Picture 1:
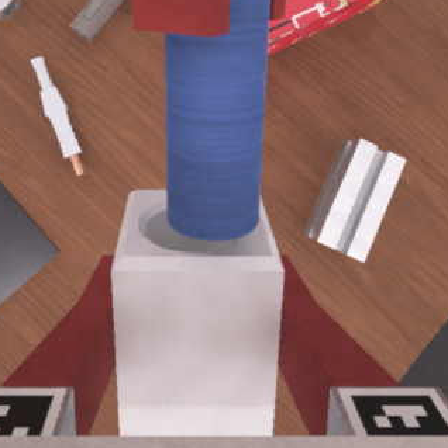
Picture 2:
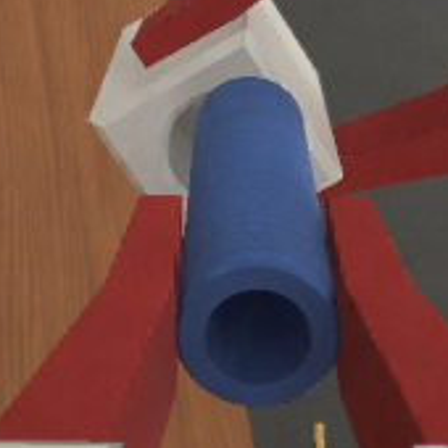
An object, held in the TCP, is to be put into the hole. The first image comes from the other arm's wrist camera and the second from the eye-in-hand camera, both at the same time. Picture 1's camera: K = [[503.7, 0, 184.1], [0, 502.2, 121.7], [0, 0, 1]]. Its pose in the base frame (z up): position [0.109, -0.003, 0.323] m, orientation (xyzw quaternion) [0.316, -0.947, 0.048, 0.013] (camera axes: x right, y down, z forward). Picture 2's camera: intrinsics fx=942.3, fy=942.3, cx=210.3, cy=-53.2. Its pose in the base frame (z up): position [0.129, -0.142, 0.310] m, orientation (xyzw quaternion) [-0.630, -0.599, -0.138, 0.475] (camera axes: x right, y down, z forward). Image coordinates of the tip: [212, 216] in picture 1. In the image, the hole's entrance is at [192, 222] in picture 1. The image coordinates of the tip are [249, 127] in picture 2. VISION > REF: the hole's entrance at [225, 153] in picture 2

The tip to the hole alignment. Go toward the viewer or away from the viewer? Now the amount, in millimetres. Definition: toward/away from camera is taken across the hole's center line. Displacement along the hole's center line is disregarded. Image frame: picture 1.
away, 8 mm
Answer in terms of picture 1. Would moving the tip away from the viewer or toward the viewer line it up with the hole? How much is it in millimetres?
away, 8 mm
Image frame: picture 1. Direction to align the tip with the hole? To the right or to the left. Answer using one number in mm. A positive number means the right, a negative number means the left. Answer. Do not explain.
-5
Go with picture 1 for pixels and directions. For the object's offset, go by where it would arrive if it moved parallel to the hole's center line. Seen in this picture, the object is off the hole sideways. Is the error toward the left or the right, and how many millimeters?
Toward the right, 5 mm
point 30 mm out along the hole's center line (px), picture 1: [193, 99]
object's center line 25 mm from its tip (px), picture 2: [251, 192]
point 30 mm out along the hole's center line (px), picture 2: [223, 234]
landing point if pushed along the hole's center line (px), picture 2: [248, 115]
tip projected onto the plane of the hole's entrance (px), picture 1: [212, 239]
